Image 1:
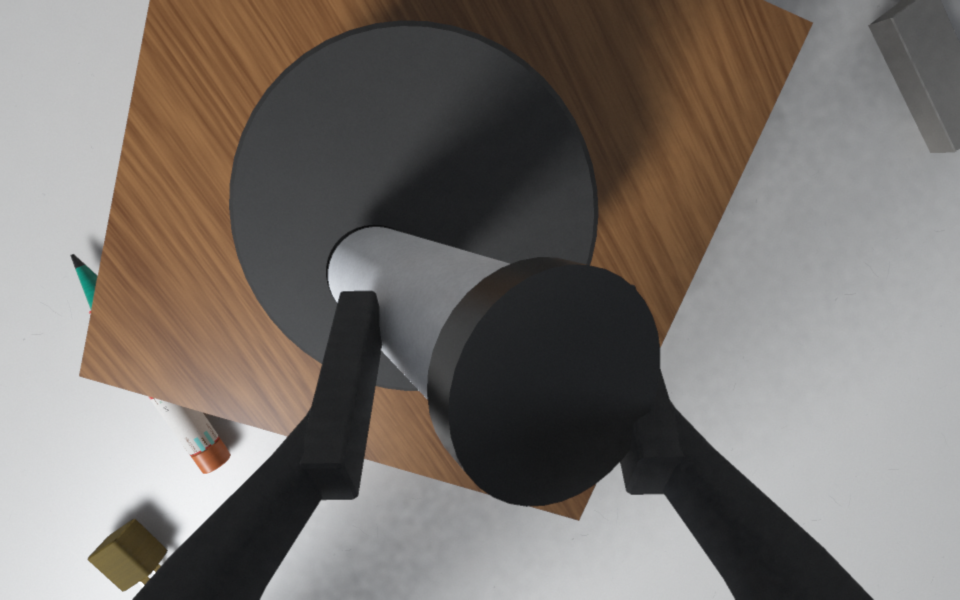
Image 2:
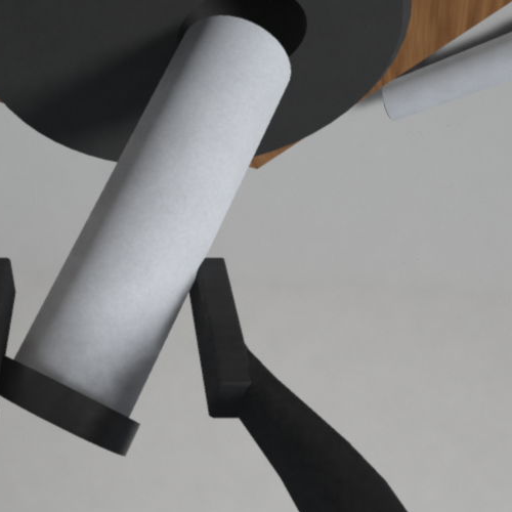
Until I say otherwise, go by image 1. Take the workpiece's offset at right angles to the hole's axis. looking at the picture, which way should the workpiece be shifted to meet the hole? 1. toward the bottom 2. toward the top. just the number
1
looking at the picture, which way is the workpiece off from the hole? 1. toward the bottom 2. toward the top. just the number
2
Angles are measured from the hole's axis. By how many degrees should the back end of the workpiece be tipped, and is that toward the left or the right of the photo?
23°, toward the left.
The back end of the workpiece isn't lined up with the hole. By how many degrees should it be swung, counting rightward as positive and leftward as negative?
-23°
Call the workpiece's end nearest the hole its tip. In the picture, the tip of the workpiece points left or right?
left
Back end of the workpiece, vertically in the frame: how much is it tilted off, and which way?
2°, up
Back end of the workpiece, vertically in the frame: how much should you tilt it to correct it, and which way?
2°, down
